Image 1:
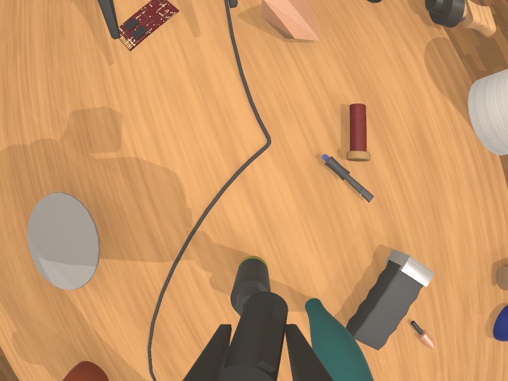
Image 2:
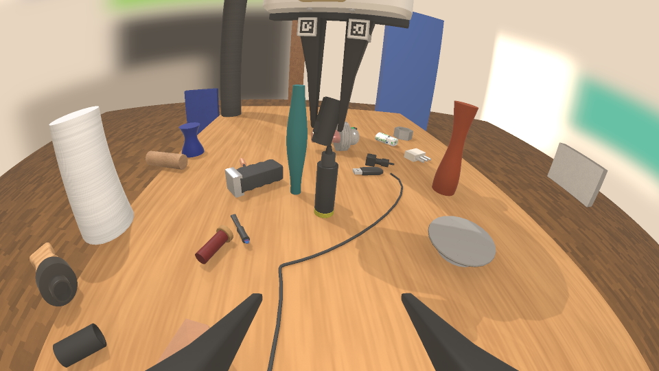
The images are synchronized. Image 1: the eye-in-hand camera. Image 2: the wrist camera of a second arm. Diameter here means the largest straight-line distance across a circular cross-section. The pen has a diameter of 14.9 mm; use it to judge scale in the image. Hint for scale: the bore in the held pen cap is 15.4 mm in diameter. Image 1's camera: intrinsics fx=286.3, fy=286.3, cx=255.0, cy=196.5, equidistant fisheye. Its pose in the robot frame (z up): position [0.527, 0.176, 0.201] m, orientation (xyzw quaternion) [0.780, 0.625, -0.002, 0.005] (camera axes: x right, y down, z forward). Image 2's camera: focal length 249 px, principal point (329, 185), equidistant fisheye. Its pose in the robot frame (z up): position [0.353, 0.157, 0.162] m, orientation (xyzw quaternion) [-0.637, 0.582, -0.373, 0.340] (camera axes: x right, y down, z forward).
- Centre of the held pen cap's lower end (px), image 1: (266, 308)
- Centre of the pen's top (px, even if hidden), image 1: (250, 314)
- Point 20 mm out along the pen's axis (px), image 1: (248, 334)
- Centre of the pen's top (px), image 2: (329, 145)
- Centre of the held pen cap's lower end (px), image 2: (320, 143)
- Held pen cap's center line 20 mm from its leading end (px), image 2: (327, 123)
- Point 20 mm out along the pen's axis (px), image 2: (331, 125)
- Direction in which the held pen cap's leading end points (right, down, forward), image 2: [-0.31, 0.91, 0.30]
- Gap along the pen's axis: 2.9 mm
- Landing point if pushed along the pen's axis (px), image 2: (320, 145)
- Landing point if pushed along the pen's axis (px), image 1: (266, 306)
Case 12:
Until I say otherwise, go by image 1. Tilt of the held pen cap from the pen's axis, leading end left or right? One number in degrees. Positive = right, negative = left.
10
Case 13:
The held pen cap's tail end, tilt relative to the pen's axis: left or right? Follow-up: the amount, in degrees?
10° left
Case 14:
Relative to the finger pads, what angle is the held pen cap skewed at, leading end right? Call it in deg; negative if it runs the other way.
10
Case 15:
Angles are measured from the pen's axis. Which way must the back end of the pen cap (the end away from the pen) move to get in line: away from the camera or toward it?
Toward it
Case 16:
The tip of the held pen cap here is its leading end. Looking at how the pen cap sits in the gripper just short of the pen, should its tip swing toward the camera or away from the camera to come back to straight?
Its tip should swing 14° away from the camera.
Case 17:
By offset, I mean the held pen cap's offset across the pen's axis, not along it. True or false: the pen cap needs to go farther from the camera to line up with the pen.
True
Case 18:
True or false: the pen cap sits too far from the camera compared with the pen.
False
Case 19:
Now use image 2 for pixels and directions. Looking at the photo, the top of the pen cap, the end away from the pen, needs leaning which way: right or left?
left
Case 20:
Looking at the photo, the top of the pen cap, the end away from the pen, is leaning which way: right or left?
right
